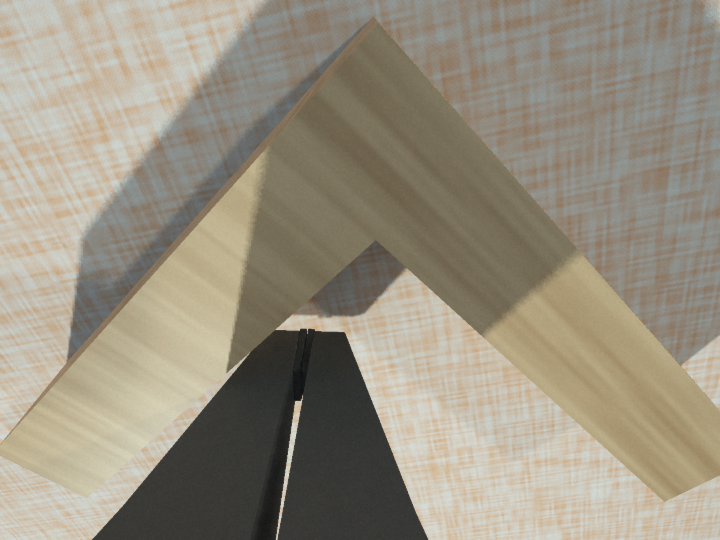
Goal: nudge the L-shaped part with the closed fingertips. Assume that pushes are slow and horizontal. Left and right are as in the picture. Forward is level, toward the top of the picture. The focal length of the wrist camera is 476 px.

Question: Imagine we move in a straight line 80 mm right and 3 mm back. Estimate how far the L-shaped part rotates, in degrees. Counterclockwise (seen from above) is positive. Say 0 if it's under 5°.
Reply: 17

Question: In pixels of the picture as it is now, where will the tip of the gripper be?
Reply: (648, 353)

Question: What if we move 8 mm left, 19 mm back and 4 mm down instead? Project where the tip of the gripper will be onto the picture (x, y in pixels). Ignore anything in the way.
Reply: (281, 391)
